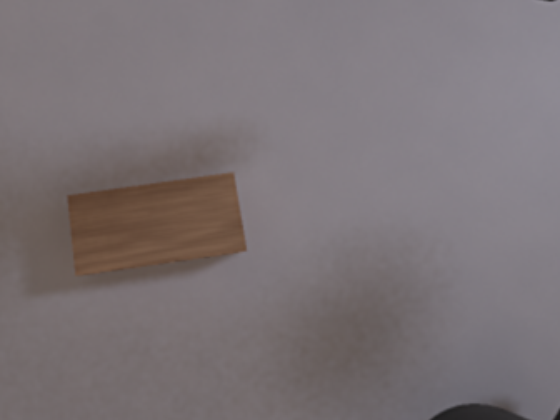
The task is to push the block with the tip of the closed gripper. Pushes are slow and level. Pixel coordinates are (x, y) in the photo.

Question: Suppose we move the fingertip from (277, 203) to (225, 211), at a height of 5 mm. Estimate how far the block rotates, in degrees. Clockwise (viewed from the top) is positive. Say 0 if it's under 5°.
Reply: 0
